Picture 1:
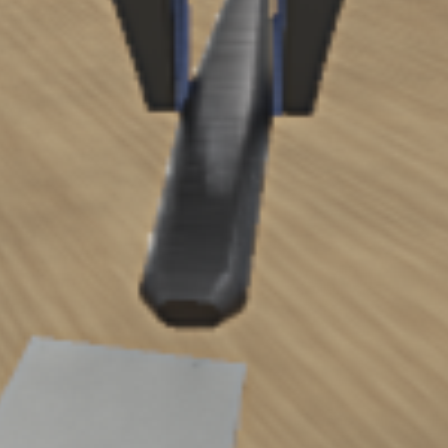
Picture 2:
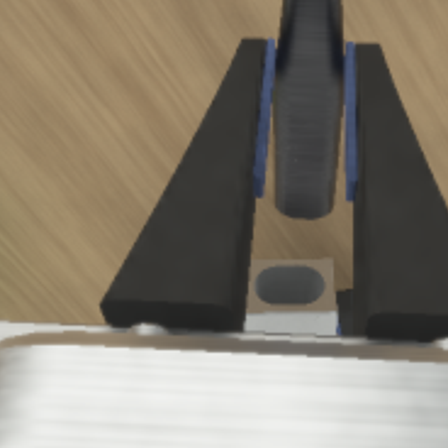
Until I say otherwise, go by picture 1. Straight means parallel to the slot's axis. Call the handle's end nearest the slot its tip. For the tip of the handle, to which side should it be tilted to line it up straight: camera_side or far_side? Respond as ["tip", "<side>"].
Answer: ["tip", "camera_side"]
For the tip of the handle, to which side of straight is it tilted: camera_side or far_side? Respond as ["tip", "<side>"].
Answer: ["tip", "far_side"]
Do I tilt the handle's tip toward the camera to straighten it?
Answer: Yes.
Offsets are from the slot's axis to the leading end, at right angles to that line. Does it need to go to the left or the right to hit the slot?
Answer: left
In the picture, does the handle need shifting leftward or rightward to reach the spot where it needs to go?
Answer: It needs shifting leftward.
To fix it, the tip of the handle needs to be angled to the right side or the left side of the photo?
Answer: It needs to be angled to the left side.
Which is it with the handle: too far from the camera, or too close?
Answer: Too close to the camera, 1.0 mm.
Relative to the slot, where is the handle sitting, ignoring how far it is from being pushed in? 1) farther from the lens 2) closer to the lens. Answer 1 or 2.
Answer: 2
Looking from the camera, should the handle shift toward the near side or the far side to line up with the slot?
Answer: Far side
